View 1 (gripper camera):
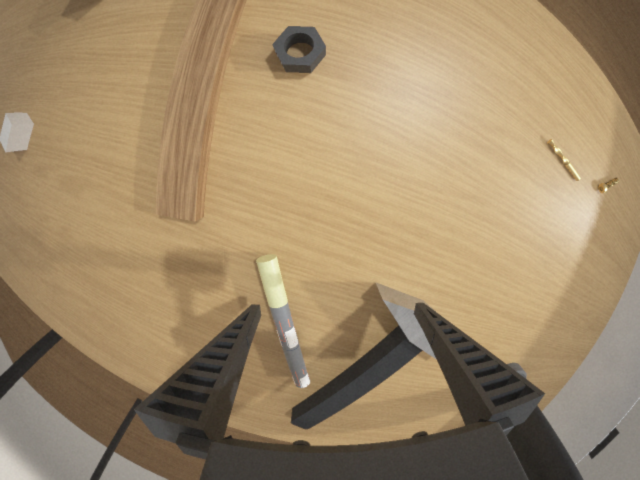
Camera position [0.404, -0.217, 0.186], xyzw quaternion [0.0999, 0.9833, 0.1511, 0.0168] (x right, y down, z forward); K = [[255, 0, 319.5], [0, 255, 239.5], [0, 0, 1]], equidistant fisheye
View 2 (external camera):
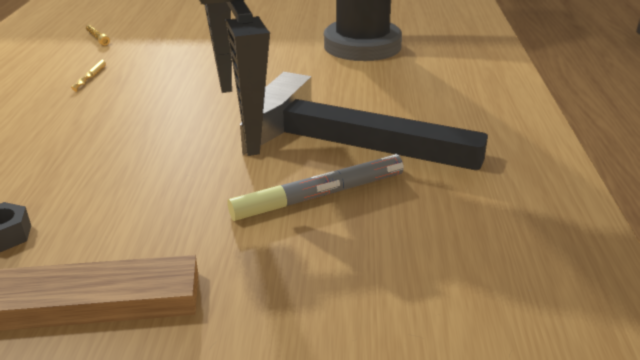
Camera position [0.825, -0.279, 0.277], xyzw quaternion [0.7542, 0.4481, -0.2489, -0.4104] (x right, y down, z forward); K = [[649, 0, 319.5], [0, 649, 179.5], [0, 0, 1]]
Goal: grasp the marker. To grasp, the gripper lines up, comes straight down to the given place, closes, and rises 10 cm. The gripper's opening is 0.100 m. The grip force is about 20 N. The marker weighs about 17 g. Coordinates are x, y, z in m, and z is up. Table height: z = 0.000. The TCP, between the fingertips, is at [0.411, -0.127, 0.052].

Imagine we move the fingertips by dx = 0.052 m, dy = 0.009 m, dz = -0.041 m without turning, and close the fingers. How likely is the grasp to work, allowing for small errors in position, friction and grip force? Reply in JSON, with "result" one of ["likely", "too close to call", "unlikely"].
{"result": "too close to call"}

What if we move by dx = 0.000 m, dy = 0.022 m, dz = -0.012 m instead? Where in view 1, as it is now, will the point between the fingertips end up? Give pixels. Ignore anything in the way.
[343, 326]

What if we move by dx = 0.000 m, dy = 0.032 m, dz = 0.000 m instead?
[346, 348]
